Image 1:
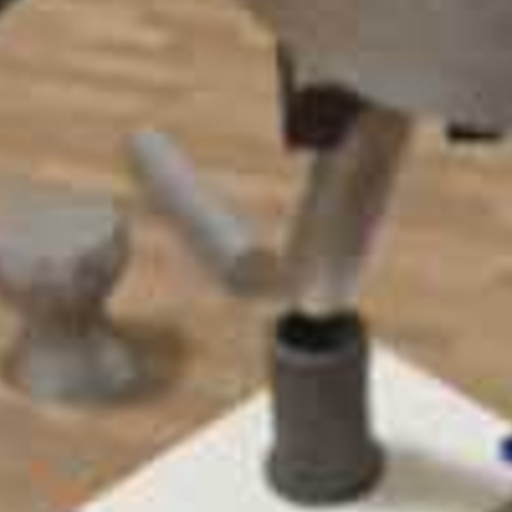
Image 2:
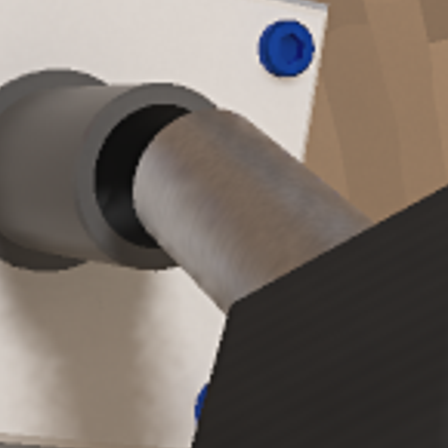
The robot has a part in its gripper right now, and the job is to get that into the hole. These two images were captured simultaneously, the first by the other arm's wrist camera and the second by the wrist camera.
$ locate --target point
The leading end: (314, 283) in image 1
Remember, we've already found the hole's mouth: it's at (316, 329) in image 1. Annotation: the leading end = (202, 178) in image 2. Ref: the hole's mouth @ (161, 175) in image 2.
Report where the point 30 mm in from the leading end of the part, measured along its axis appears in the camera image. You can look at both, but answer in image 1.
(361, 148)
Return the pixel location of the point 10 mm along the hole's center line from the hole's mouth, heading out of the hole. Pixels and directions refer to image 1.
(313, 279)
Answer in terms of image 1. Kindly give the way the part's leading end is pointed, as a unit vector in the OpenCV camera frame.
[-0.32, 0.67, 0.67]
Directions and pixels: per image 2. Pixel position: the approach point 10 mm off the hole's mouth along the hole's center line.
(206, 178)
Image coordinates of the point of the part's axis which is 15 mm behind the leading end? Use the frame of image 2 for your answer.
(275, 247)
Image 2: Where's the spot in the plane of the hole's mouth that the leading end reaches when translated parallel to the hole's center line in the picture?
(161, 175)
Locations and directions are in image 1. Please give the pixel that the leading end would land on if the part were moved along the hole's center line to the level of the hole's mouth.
(316, 329)
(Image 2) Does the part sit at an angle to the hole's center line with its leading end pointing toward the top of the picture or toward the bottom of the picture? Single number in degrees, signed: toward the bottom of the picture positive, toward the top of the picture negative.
-19
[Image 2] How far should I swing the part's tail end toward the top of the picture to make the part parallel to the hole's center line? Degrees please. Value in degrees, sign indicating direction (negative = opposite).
19
